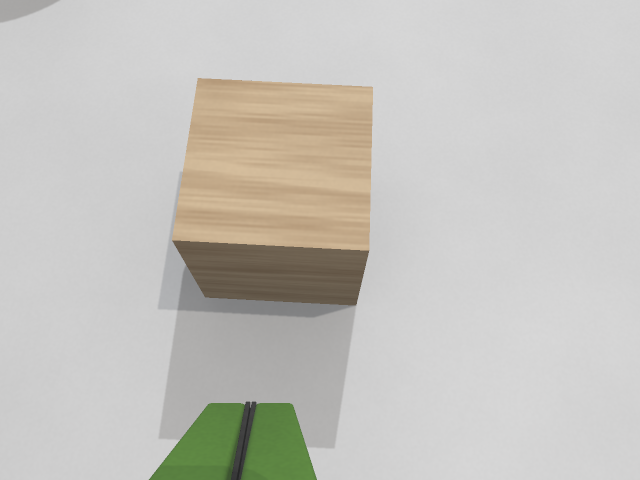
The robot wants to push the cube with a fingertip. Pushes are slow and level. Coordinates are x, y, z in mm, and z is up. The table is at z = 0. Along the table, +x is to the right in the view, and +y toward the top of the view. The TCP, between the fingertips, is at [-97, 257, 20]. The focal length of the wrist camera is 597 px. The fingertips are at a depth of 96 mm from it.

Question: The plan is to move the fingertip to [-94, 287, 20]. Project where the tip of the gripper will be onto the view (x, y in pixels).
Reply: [274, 240]

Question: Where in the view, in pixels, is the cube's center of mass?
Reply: [282, 200]

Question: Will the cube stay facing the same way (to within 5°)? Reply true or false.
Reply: true

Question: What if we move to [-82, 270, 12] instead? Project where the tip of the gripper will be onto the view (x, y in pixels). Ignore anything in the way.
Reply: [339, 345]
